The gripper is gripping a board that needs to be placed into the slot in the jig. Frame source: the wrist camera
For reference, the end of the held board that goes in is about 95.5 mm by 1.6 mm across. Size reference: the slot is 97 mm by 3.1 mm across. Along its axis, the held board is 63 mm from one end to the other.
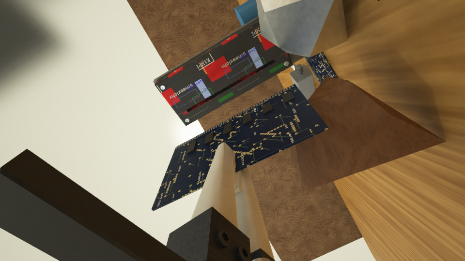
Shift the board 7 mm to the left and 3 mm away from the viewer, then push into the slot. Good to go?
No. That move goes the wrong way. Swing the board's tail end 7.1° to the right and 3.5° away from the viewer, pivoting on its leading end. Move the board 7 mm to the right and 3 mm away from the viewer. Then push it straight in.
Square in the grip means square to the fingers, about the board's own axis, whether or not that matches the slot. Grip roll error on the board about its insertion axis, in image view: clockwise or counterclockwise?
clockwise
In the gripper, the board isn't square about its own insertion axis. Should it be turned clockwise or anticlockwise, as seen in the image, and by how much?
anticlockwise, 9.4°
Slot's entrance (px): [230, 86]
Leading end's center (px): [232, 118]
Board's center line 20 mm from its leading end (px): [232, 131]
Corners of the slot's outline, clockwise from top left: [187, 109], [273, 59], [274, 62], [189, 111]
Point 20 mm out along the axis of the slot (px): [232, 93]
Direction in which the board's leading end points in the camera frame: [0.00, -0.46, 0.89]
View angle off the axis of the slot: 19.7°
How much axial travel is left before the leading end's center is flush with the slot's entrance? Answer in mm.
Can't tell exactly from this far: roughly 53 to 78 mm. A closer look would settle it.
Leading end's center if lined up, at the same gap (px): [243, 118]
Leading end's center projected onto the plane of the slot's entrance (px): [221, 85]
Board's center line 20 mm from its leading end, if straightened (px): [236, 131]
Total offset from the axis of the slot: 8 mm
